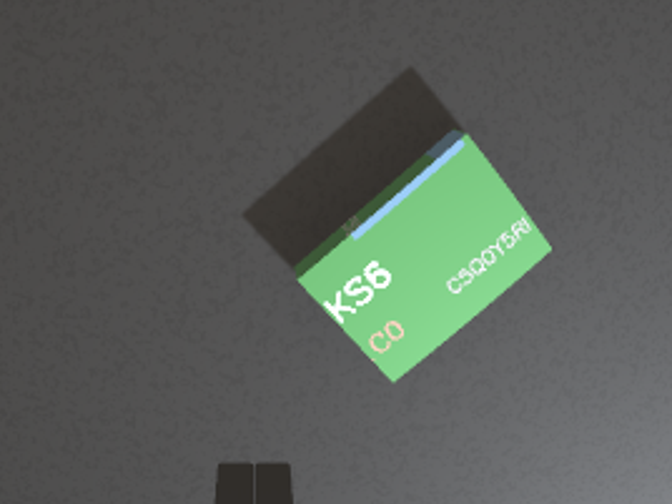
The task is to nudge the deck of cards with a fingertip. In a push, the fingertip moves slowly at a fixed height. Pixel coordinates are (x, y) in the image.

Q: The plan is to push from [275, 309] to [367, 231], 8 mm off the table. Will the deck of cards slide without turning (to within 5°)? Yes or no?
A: No
